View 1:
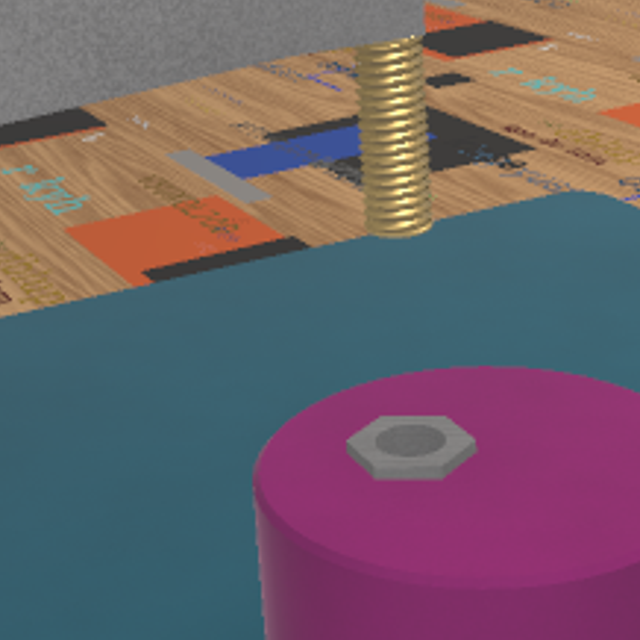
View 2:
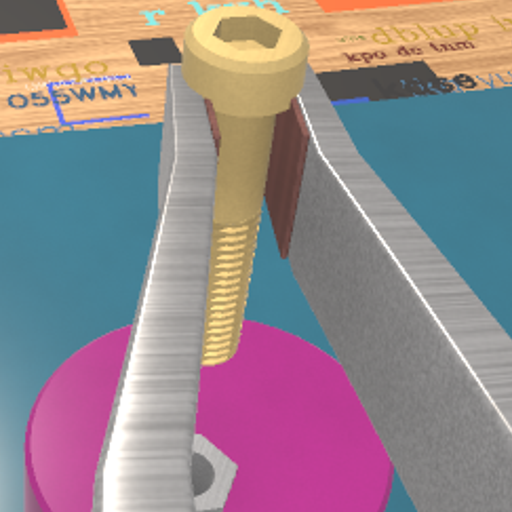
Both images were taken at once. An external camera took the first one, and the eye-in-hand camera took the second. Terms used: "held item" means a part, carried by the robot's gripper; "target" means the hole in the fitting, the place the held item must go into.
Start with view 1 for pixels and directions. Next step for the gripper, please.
It's lined up and straight, so guide it straight in.
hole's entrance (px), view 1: (410, 440)
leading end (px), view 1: (398, 227)
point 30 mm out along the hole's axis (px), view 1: (401, 278)
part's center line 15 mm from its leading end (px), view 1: (393, 142)
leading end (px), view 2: (205, 343)
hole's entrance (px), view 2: (184, 473)
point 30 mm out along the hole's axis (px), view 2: (200, 377)
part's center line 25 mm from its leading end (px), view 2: (221, 240)
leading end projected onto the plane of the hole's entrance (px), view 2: (184, 473)
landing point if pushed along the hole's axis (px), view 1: (411, 440)
